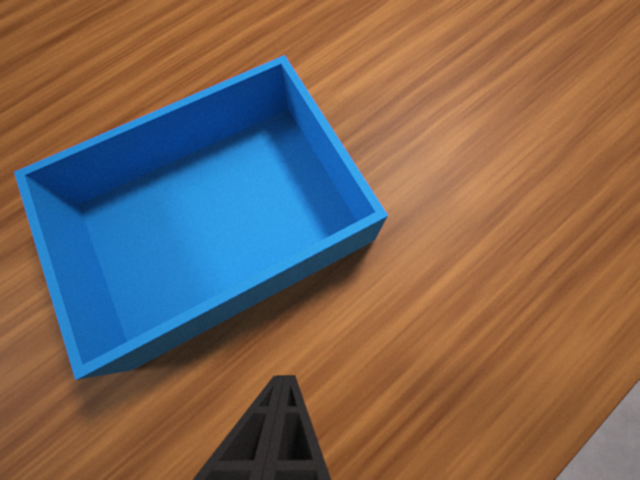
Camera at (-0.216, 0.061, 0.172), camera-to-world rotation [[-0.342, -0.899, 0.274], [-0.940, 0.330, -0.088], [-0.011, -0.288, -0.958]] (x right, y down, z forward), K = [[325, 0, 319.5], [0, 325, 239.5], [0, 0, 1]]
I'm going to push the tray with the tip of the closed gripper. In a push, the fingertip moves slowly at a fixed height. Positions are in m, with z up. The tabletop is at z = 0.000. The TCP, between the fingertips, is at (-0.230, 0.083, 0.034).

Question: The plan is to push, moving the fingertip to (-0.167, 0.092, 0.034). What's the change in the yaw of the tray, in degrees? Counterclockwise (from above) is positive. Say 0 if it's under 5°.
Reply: 0
